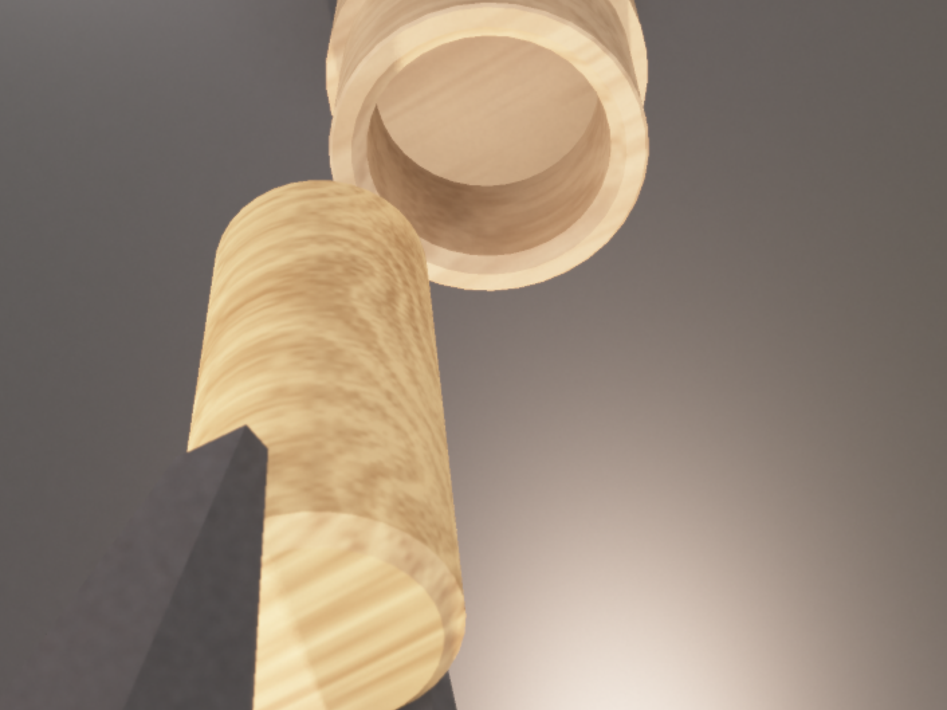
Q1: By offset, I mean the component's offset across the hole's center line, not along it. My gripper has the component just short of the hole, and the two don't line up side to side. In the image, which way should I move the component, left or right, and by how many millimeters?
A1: Right, 19 mm
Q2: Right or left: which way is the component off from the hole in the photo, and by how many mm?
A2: Left, 19 mm
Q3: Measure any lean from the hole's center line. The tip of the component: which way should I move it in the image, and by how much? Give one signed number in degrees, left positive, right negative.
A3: -4°
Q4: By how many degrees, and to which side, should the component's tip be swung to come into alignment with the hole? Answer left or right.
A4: 4 degrees, right
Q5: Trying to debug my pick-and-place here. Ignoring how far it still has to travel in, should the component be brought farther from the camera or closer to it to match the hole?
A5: Closer
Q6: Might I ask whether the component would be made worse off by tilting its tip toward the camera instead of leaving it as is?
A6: No
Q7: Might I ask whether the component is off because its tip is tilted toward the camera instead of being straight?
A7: No
